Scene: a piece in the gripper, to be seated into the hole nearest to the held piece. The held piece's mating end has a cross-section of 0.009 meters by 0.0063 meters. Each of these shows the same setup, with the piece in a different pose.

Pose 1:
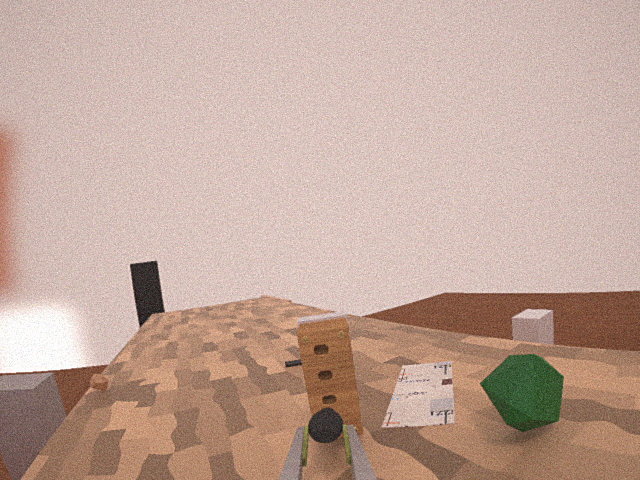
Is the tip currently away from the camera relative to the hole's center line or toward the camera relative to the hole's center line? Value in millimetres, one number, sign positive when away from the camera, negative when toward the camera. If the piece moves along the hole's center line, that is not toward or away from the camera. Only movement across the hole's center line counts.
+2

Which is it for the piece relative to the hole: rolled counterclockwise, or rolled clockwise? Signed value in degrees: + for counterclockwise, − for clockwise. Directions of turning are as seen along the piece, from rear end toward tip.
-7

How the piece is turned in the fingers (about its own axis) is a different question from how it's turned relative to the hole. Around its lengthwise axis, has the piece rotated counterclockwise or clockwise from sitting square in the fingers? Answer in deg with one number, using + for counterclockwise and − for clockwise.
0

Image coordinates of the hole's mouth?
(329,400)

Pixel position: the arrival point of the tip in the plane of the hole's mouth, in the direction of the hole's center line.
(327,403)

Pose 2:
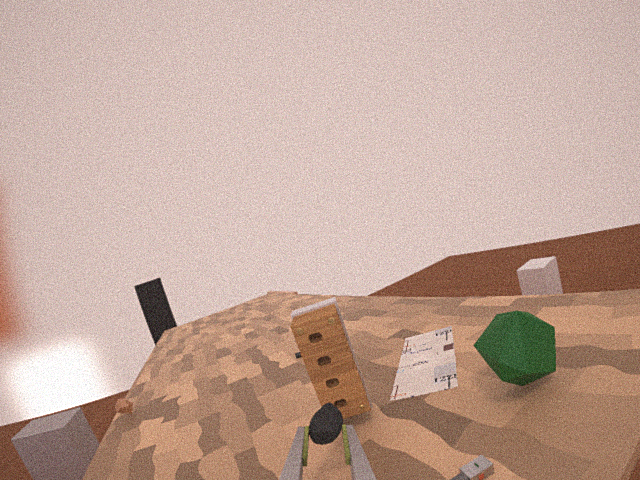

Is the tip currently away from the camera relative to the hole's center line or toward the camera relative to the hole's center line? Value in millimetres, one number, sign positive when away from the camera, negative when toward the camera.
+3

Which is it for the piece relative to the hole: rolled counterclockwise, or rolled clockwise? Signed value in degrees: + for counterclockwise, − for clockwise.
+1

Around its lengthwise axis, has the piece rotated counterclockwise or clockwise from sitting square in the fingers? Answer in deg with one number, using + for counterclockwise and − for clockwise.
+19

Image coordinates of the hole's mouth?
(332,383)

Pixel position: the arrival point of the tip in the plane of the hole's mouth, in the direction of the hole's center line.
(327,387)

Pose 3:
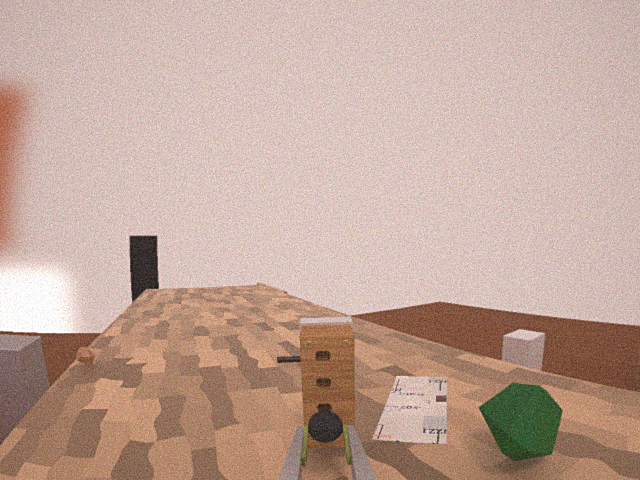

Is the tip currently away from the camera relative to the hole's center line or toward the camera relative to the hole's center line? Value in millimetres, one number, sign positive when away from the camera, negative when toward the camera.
+2

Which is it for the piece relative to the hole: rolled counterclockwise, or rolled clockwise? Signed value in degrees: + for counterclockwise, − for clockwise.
0

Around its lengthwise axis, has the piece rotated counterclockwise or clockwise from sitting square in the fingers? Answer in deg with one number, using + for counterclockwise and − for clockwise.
0

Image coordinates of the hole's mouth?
(324,408)

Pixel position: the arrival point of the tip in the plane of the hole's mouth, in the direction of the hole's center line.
(324,411)

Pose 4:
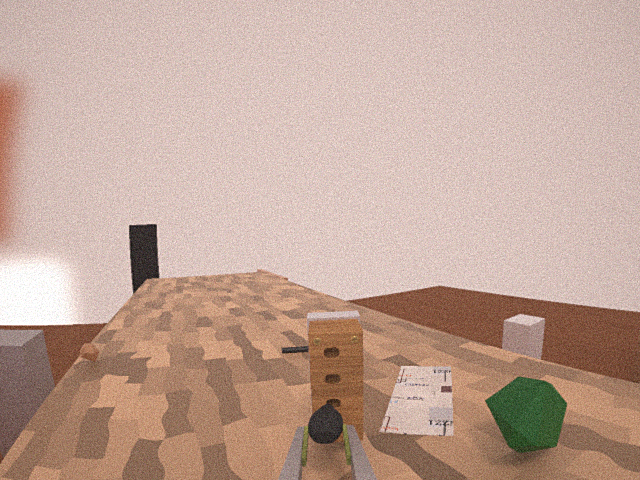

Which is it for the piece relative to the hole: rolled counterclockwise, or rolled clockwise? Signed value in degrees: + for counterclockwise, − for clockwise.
+1

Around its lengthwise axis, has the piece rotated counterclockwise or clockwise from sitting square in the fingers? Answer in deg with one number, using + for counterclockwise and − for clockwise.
+2

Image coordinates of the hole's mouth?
(333,404)

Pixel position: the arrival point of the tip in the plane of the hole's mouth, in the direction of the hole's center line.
(327,404)

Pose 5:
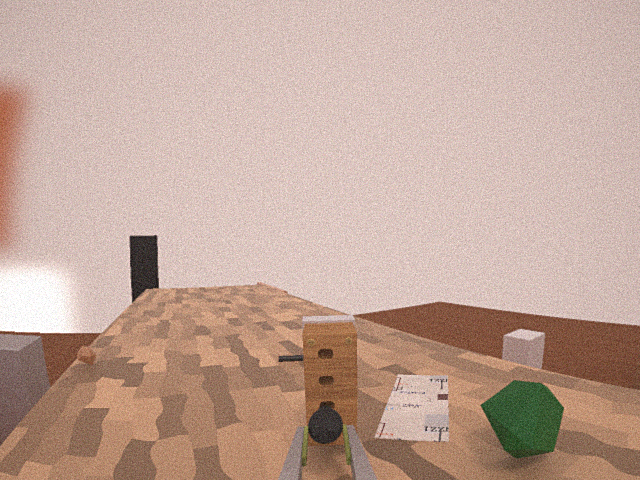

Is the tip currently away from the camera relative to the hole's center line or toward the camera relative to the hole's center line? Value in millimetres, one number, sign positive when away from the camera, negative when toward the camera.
0

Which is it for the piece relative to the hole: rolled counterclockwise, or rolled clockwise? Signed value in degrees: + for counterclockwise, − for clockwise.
+7

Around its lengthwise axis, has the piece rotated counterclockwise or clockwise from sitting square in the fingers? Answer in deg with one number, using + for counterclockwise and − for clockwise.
+7

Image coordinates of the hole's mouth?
(327,406)

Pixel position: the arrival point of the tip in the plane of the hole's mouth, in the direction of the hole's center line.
(324,406)

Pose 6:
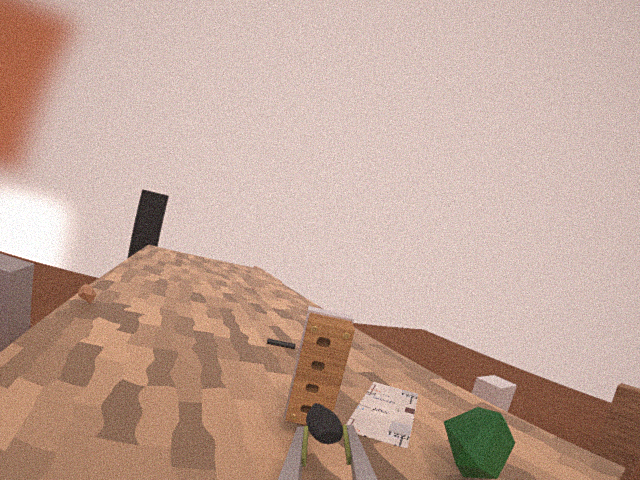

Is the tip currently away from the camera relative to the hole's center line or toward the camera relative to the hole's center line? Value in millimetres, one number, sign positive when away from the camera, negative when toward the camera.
-1

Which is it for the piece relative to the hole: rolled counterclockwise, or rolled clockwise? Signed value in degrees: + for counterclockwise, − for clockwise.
+4

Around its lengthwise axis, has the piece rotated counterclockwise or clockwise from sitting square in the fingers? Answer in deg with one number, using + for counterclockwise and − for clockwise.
-11

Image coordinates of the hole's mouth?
(312,388)

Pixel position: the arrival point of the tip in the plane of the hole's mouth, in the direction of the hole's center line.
(316,387)

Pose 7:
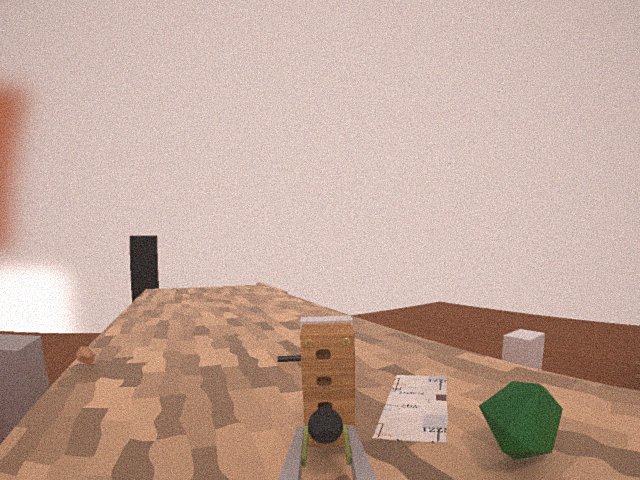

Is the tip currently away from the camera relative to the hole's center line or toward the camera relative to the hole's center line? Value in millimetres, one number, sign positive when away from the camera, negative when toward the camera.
0

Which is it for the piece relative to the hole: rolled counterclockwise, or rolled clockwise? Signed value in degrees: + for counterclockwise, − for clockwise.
0

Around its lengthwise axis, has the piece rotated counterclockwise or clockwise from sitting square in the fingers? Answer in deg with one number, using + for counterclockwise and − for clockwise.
0

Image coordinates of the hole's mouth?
(324,406)

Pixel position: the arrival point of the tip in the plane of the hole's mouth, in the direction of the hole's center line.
(324,406)

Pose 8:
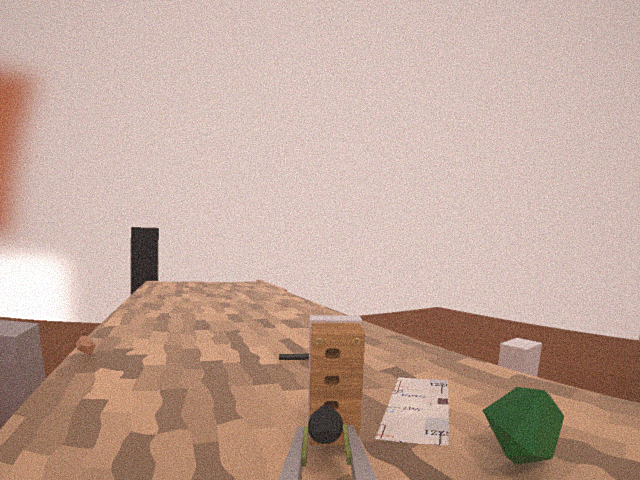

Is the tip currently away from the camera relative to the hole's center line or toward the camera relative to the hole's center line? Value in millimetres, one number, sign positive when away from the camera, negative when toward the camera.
0

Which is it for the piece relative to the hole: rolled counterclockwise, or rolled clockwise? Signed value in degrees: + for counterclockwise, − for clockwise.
+3

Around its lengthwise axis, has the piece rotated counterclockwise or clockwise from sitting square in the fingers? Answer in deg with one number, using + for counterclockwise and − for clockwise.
0

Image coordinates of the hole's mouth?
(331,406)

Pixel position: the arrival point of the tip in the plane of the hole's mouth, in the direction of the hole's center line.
(326,405)
